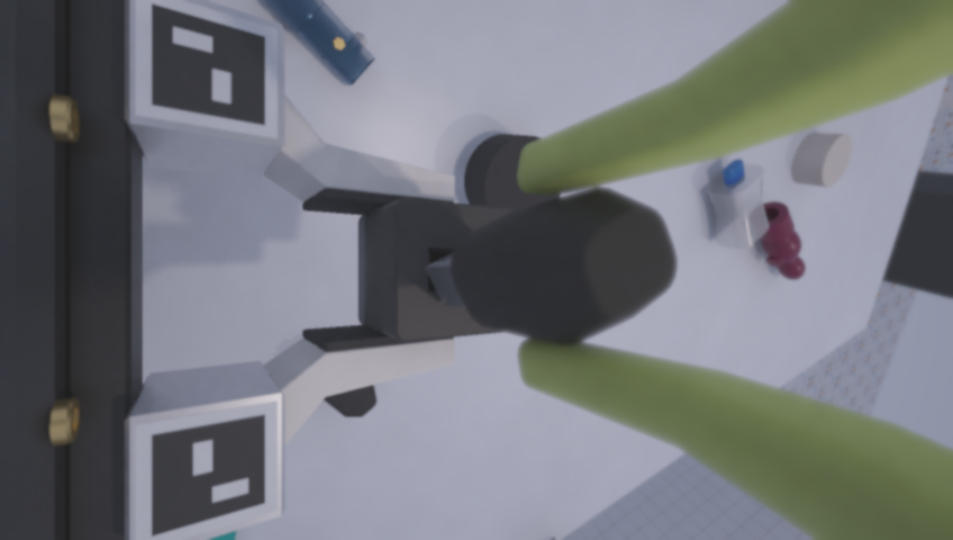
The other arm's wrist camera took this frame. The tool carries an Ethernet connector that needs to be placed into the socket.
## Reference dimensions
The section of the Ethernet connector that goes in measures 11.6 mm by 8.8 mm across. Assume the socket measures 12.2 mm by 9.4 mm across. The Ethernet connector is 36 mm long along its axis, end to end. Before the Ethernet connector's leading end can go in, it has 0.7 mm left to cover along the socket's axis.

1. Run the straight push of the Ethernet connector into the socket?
No. Swing the Ethernet connector's rear end 5° to the far side, pivoting on its tip. Turn it 27° clockwise, as seen from its rear end. Then slide it straight in.
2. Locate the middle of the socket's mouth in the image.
(461, 270)
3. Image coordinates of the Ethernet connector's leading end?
(462, 269)
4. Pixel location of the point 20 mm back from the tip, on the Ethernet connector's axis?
(530, 266)
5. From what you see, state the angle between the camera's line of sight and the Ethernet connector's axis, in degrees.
24
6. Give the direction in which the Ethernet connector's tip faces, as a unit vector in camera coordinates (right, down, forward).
[-0.44, 0.02, 0.90]
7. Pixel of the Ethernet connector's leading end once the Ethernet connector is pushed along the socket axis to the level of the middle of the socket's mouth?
(461, 269)
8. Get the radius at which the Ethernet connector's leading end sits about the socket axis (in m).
0.000
